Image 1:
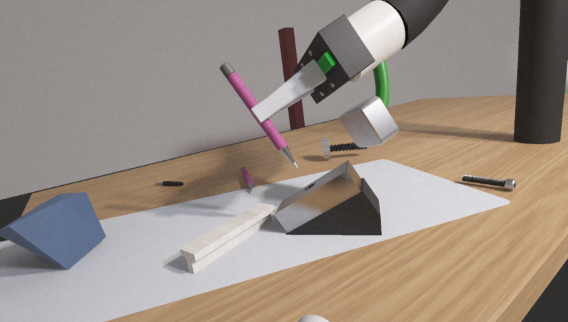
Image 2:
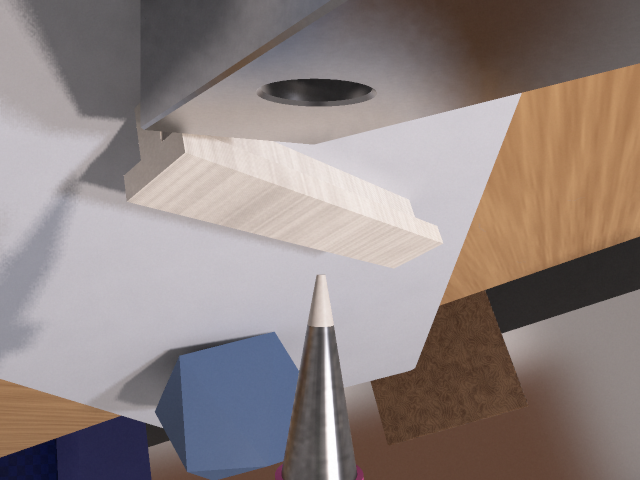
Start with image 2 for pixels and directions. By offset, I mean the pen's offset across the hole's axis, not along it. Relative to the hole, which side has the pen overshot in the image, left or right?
Right
